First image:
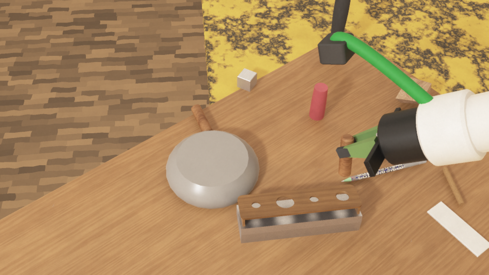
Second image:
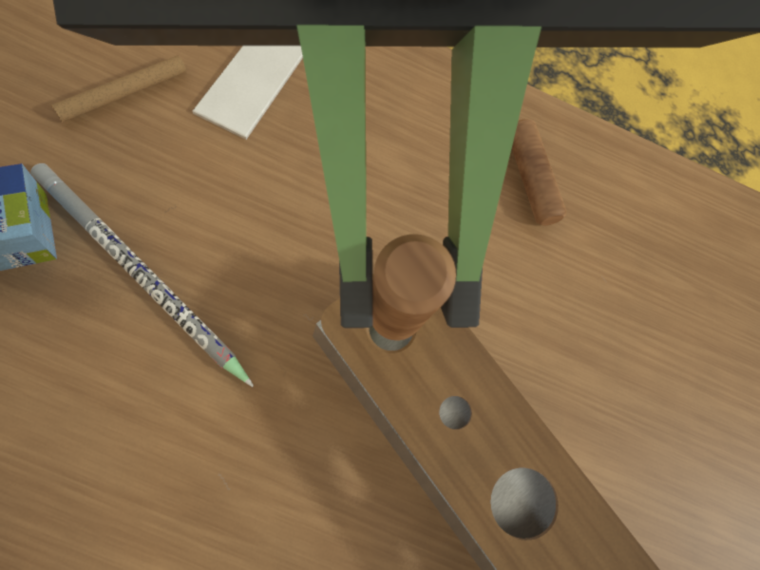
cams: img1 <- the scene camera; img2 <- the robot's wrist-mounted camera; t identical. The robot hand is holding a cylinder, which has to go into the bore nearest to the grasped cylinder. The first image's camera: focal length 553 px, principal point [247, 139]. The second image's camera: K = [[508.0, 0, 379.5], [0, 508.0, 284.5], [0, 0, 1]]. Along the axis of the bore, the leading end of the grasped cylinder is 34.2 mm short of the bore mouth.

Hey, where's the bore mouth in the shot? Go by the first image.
[342, 195]

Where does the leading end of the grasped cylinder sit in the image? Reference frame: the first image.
[344, 174]

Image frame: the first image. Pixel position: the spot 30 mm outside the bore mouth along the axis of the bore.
[344, 177]

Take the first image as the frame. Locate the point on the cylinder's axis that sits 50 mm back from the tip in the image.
[347, 140]

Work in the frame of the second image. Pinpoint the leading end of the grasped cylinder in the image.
[396, 314]

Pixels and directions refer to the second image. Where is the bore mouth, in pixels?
[391, 327]

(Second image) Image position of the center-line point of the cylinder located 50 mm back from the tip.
[413, 277]

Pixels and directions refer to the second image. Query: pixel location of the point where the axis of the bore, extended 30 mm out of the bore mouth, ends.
[395, 313]

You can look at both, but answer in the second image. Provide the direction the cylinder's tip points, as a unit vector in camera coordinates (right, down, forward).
[-0.03, 0.20, 0.98]

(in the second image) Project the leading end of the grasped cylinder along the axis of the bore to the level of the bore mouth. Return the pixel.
[391, 330]

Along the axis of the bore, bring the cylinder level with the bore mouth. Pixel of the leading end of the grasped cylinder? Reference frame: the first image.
[341, 195]

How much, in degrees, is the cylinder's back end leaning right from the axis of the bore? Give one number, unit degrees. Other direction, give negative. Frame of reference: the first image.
-1

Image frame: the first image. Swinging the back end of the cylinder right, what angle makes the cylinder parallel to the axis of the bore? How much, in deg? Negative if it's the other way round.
+1

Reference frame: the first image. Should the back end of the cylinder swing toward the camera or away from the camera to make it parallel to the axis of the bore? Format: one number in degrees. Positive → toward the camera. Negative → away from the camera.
-1
